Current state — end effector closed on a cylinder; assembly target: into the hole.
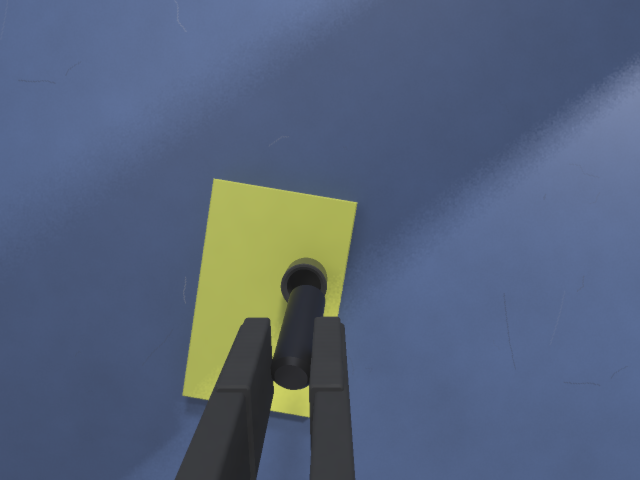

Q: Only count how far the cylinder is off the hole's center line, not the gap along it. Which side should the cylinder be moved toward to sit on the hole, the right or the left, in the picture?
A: left
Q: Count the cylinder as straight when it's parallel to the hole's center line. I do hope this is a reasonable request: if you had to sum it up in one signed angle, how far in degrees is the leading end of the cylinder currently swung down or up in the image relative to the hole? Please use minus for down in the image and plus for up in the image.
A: +23°
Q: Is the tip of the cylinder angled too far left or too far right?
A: Too far right
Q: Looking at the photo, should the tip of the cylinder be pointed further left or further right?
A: It should be pointed further left.
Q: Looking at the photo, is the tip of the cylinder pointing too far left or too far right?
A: It's pointing too far right.
